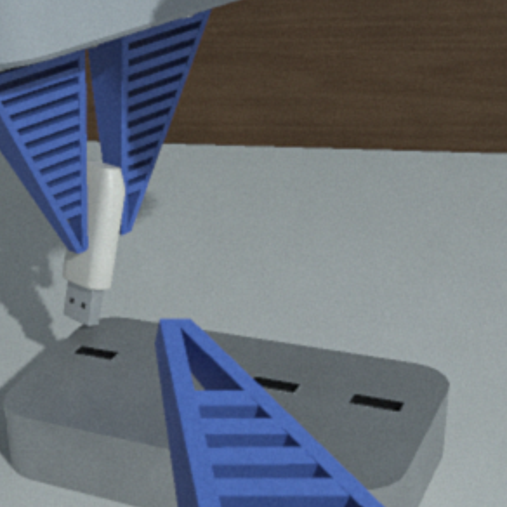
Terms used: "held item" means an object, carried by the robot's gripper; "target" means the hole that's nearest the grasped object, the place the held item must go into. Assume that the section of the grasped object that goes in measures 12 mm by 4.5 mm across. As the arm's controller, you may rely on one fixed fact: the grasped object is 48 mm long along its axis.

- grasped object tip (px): (80, 319)
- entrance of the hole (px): (96, 352)
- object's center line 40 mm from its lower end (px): (98, 192)
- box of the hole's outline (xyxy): [73, 345, 119, 360]
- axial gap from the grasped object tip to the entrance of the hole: 3 mm
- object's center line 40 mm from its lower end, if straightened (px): (70, 197)
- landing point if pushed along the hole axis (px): (81, 328)
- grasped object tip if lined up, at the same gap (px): (95, 343)

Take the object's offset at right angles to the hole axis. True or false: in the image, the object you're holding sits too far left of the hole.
True

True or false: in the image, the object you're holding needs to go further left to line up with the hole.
False

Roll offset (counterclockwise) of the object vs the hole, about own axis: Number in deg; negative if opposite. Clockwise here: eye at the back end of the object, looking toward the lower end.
-20.8

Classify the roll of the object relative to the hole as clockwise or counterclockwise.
clockwise

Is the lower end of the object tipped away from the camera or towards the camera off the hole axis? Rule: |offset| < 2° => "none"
towards

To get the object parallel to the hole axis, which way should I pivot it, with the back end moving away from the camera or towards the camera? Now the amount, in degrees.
towards, 9.3°

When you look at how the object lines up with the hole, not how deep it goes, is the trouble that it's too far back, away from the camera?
Yes

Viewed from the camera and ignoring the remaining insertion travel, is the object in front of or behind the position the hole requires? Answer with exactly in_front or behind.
behind

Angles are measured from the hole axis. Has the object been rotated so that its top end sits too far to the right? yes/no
yes

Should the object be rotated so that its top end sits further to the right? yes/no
no
